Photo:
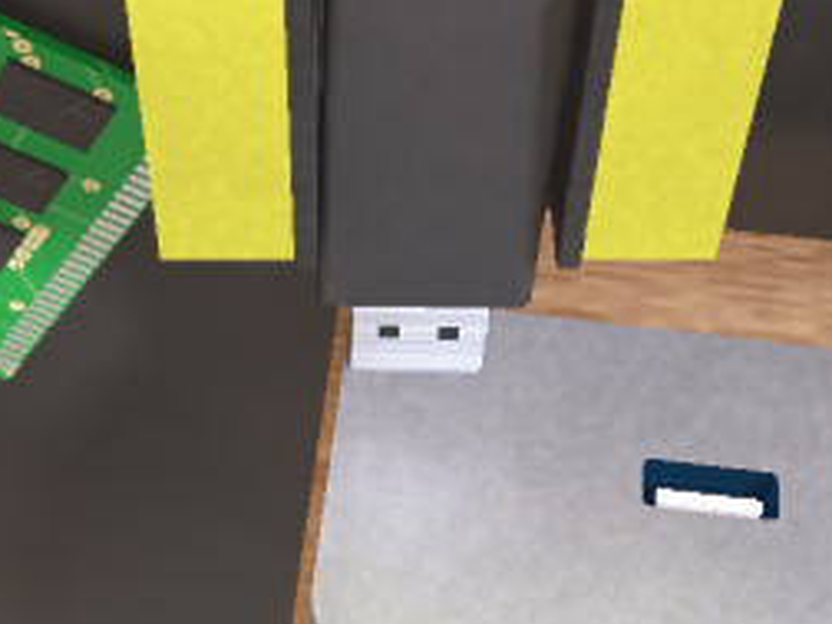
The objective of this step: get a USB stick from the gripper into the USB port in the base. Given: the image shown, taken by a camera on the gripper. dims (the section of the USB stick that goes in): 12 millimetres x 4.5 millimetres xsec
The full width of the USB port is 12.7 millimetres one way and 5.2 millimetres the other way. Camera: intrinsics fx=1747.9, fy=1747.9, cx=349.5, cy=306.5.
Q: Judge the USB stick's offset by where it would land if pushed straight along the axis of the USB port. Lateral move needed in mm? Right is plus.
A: 29 mm

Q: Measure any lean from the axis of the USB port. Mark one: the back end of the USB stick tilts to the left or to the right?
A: left

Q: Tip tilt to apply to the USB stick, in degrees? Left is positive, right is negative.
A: +2°

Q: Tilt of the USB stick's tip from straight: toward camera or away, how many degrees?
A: Toward, 5°

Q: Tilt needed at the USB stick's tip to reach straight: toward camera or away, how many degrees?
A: Away, 5°

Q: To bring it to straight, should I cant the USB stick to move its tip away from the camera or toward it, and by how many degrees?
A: Tip away from the camera, 5°

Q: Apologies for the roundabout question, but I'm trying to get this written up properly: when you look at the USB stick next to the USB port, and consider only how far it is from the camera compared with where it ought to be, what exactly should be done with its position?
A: Move it closer to the camera

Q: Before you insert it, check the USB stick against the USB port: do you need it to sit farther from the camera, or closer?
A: Closer

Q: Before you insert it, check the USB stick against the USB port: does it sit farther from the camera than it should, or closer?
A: Farther

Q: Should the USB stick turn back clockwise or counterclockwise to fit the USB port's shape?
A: clockwise
